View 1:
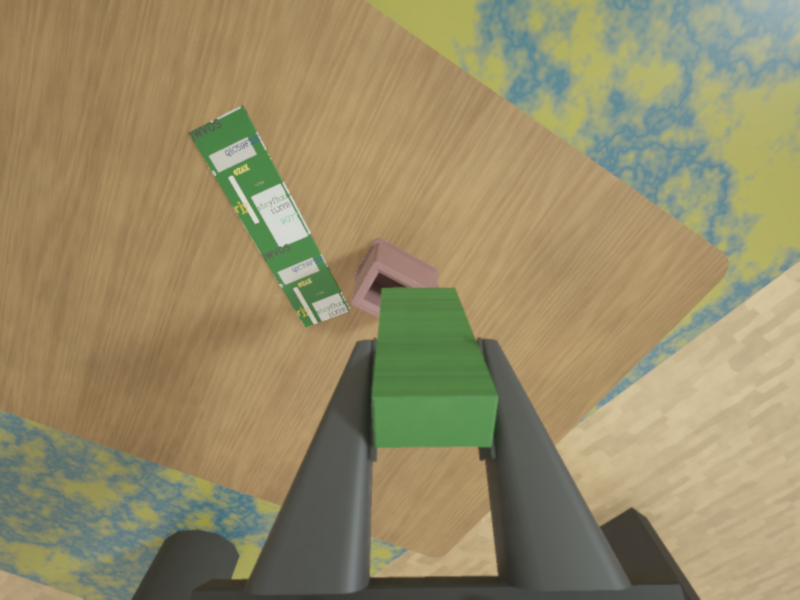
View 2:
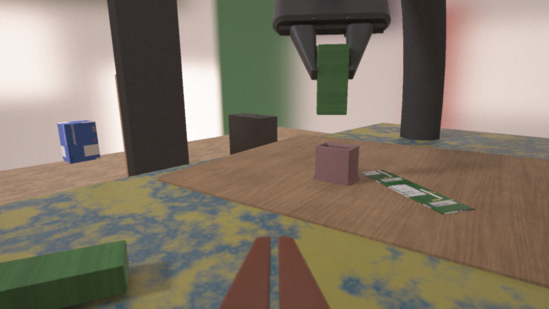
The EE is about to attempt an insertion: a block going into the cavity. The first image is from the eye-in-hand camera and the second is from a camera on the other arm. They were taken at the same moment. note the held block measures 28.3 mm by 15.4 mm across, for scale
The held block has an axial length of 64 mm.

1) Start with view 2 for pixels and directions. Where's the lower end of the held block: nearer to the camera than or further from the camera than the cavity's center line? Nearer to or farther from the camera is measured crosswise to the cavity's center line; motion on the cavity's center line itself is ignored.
nearer
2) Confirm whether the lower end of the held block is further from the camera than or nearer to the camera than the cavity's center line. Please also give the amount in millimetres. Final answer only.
14.7 mm nearer
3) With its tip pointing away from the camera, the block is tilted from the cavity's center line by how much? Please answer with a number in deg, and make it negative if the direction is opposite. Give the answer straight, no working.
0
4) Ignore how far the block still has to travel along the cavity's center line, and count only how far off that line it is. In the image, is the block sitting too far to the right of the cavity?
No
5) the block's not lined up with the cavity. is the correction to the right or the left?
to the right
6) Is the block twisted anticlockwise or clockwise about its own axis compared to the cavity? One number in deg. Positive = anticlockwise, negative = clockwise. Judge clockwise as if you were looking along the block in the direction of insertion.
30
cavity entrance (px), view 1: [396, 300]
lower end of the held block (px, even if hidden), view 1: [418, 305]
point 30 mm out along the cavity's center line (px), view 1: [396, 330]
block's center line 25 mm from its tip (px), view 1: [422, 337]
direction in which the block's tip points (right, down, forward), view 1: [-0.01, -0.42, 0.91]
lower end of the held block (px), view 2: [331, 114]
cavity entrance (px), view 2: [337, 145]
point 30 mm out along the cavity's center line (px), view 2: [338, 117]
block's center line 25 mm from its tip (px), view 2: [331, 88]
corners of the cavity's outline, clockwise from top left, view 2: [320, 145], [327, 143], [353, 145], [347, 148]
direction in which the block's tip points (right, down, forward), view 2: [0.01, 0.97, 0.23]
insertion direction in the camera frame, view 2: [0.01, 0.97, 0.23]
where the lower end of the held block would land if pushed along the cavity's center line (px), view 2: [330, 148]
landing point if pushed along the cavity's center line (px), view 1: [414, 274]
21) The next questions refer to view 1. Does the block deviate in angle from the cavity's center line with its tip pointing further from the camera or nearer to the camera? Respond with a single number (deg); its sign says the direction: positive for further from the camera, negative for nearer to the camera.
0
